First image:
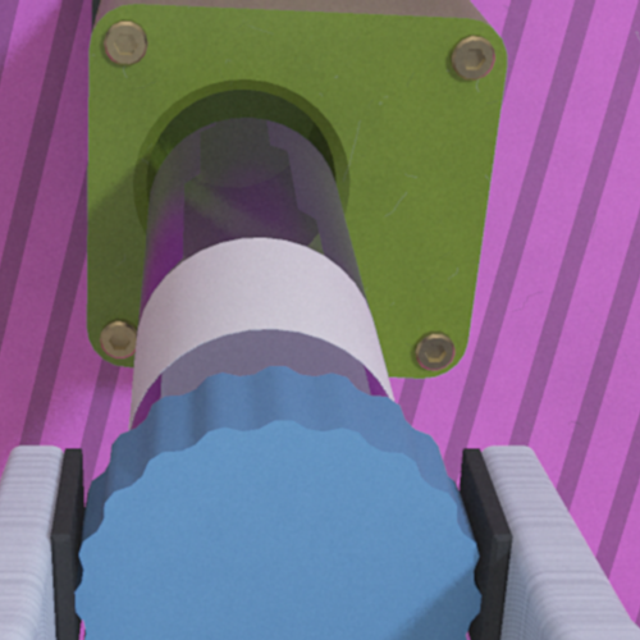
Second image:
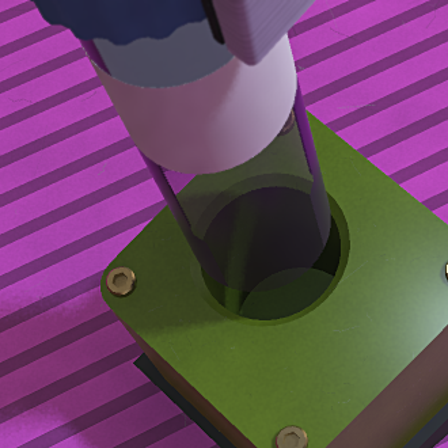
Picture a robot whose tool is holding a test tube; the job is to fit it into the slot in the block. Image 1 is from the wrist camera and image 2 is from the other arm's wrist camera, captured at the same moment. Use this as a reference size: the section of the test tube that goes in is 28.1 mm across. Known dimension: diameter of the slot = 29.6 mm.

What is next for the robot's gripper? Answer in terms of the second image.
It's lined up and straight, so guide it straight in.
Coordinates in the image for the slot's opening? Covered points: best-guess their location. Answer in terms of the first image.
[241, 188]
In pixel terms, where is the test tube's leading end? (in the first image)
[243, 209]
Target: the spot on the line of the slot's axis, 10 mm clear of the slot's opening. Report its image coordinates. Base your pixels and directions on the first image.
[243, 208]
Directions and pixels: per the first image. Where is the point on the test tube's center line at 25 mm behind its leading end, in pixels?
[248, 269]
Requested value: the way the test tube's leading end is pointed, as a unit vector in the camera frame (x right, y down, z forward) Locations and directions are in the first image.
[0.00, -0.47, 0.88]
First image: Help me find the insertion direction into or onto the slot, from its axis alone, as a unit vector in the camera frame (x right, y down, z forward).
[0.00, -0.47, 0.88]
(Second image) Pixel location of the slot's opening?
[268, 248]
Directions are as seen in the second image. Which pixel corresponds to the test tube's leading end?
[260, 226]
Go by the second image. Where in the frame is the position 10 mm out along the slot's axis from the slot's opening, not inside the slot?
[260, 229]
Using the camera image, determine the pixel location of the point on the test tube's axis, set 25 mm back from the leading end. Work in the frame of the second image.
[238, 169]
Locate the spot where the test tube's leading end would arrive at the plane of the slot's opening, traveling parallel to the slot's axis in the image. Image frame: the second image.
[268, 248]
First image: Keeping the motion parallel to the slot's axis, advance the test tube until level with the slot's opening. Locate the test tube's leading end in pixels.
[241, 187]
